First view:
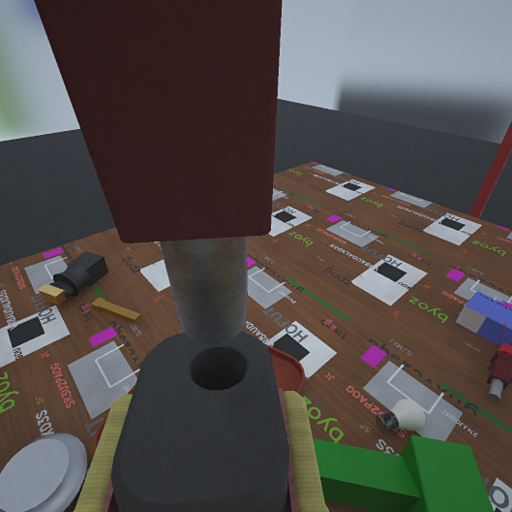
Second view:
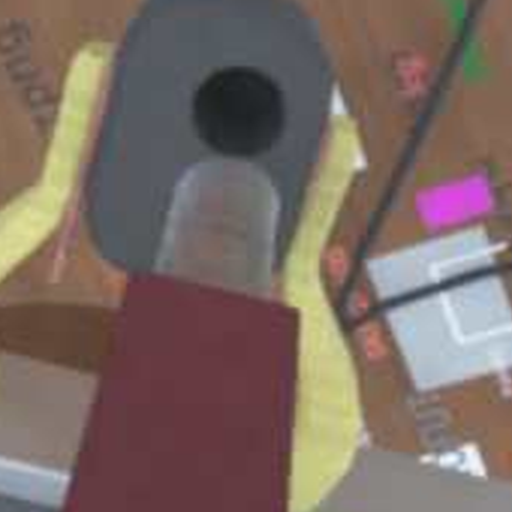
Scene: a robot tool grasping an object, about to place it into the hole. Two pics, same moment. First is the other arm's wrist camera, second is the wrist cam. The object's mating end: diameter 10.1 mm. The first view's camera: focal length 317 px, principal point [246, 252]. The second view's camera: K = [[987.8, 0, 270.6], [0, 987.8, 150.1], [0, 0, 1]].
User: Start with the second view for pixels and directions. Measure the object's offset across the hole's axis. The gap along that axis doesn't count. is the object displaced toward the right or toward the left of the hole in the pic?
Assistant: toward the left
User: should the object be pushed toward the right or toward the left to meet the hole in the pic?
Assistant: toward the right
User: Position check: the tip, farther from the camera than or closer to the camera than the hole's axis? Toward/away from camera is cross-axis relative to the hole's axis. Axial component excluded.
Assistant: farther
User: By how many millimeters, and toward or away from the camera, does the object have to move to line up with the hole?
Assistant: 4.6 mm toward the camera.
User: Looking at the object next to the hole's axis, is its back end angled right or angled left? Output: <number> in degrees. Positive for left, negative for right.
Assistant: 5
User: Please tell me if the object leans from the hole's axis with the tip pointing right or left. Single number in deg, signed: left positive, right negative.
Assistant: -5
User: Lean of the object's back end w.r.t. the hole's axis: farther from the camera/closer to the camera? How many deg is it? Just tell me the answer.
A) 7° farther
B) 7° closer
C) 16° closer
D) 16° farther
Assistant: D
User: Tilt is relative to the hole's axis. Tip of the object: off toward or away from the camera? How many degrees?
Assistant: Toward, 16°
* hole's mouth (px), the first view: [218, 365]
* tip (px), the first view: [214, 316]
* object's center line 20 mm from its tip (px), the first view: [199, 203]
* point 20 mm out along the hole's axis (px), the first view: [212, 268]
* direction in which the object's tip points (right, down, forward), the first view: [0.01, 0.74, 0.67]
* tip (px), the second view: [227, 197]
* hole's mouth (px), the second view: [238, 113]
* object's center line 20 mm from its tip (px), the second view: [201, 342]
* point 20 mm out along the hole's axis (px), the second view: [238, 172]
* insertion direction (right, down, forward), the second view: [-0.03, -0.31, 0.95]
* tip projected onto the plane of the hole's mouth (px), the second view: [229, 152]
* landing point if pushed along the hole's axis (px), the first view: [218, 386]
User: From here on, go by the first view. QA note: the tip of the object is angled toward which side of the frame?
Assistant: Right
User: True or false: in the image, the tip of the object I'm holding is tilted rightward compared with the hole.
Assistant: True
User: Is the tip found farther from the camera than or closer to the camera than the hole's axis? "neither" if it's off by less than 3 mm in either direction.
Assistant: closer
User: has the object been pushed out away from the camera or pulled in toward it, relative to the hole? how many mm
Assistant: pulled in toward the camera, 4.7 mm
